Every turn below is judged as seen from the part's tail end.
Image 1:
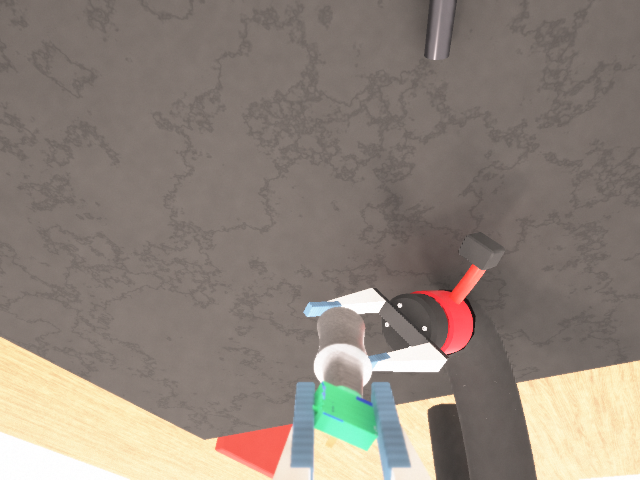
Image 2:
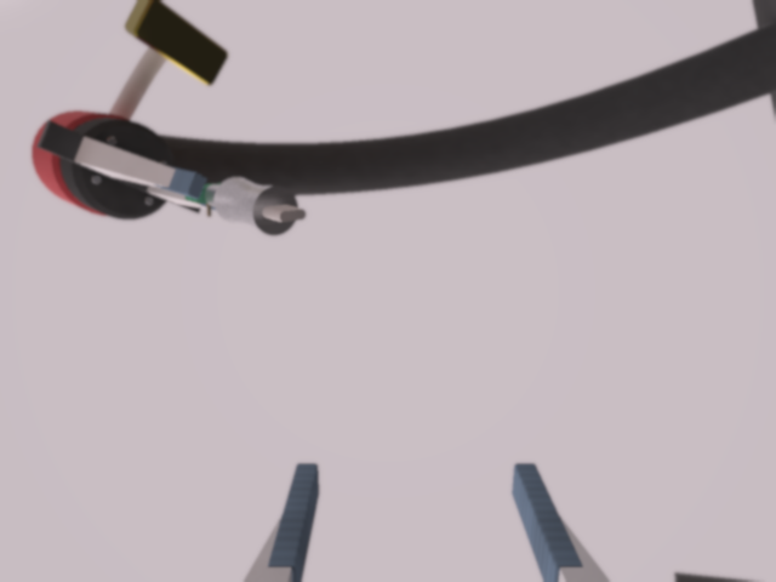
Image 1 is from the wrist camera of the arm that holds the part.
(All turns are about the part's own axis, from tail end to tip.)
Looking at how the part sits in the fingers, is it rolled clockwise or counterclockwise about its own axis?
Clockwise

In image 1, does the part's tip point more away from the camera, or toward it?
Away
